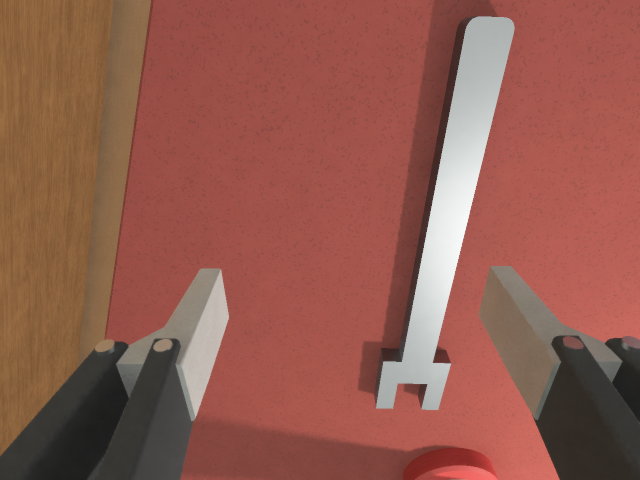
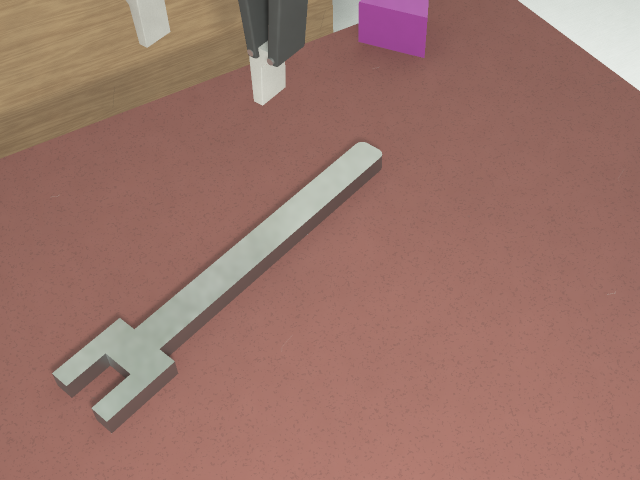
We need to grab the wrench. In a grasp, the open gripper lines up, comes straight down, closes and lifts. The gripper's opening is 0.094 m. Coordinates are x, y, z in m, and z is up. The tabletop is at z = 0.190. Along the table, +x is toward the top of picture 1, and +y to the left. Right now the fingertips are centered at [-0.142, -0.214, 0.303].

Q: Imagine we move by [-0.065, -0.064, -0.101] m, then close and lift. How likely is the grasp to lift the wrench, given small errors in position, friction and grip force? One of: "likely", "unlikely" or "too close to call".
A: too close to call

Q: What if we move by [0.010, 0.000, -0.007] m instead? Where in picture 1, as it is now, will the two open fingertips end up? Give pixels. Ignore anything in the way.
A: [226, 261] and [482, 258]

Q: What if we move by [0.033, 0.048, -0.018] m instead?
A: [94, 190] and [351, 186]
